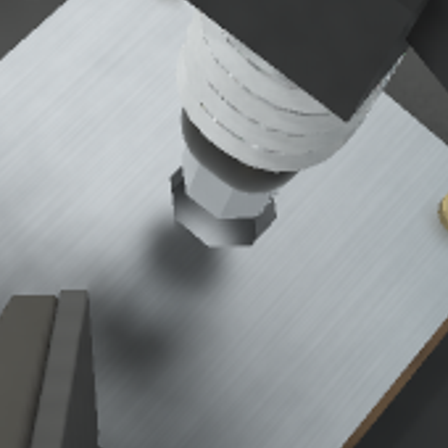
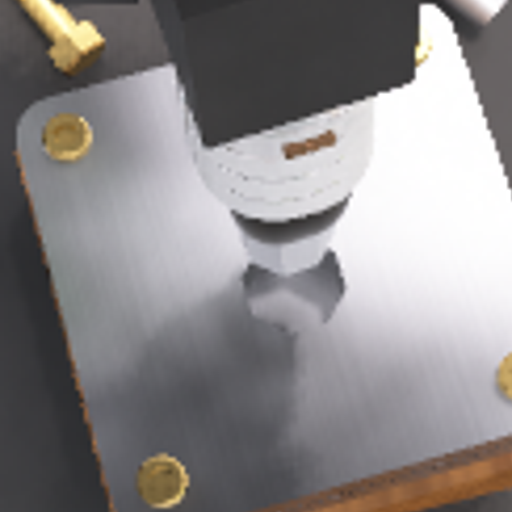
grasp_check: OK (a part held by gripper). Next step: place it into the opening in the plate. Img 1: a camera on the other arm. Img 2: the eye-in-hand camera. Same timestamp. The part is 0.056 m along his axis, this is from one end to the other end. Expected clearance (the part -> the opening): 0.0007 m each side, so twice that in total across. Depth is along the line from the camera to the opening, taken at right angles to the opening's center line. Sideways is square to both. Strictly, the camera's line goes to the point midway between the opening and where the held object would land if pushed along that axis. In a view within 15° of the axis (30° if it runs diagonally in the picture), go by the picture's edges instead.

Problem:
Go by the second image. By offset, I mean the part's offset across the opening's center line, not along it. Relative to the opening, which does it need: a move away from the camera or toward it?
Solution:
toward
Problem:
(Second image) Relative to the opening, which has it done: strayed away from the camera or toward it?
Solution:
away
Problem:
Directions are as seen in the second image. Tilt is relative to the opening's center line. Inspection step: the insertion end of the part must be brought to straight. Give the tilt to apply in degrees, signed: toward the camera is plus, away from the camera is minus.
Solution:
-6°
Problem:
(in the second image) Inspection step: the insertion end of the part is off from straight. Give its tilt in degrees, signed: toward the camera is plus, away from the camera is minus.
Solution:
6°
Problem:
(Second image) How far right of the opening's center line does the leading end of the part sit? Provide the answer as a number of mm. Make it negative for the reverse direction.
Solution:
-0.7
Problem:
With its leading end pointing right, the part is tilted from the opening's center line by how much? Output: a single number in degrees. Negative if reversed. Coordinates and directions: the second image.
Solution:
1
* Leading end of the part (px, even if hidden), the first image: (230, 174)
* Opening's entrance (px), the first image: (223, 197)
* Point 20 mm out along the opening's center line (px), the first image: (279, 102)
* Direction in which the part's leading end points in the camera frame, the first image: [-0.21, 0.33, 0.92]
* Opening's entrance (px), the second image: (294, 283)
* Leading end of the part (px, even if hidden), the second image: (286, 233)
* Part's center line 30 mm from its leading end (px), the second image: (275, 80)
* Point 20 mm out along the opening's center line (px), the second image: (293, 222)
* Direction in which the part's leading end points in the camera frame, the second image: [0.01, 0.34, 0.94]
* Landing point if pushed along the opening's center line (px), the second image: (287, 260)
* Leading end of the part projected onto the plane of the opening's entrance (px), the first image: (207, 215)
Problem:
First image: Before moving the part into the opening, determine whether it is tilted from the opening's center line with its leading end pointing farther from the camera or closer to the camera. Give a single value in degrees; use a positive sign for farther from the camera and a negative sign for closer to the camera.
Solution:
6
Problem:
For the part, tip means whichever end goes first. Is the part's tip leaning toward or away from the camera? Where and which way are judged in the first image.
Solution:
It's leaning away from the camera.
